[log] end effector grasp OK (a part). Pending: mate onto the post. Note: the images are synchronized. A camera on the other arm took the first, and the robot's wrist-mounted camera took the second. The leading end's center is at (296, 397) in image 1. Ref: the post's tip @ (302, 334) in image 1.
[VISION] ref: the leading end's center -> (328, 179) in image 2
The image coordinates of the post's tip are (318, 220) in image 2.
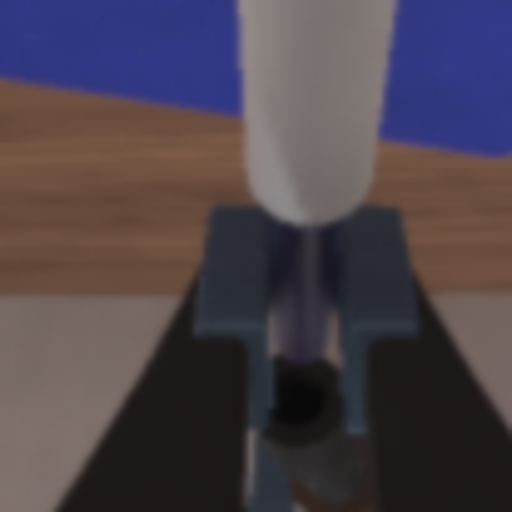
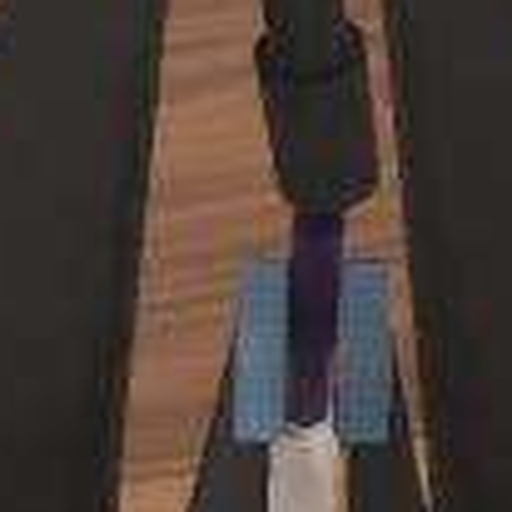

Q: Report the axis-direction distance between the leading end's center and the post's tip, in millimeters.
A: 12 mm
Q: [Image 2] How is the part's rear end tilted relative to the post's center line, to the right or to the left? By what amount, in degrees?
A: Left, 9°
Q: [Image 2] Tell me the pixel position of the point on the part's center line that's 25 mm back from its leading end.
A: (305, 21)
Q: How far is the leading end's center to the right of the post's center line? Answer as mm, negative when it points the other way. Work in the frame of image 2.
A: 1
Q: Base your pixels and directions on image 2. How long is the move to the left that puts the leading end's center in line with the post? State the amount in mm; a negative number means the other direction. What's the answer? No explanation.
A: 1
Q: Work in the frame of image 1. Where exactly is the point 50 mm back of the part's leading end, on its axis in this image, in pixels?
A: (342, 486)
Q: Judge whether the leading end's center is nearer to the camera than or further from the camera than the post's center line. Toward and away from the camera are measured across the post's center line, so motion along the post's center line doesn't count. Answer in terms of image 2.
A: Nearer
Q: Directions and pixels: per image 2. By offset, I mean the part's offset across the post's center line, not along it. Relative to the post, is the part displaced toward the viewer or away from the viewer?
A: Toward the viewer
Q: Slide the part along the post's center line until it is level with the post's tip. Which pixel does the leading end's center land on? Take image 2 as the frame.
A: (324, 243)
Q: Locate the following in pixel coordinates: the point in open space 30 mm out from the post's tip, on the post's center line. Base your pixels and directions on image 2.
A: (330, 45)
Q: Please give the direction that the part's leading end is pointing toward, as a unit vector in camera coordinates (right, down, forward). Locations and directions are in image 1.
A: [-0.13, -0.44, -0.89]
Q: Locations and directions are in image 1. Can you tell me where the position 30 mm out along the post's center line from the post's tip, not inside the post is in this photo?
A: (299, 407)
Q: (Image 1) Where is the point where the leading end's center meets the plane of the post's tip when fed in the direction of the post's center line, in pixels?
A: (297, 368)
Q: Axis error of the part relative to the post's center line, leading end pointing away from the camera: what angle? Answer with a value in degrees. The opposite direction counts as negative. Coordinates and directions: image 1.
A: -1
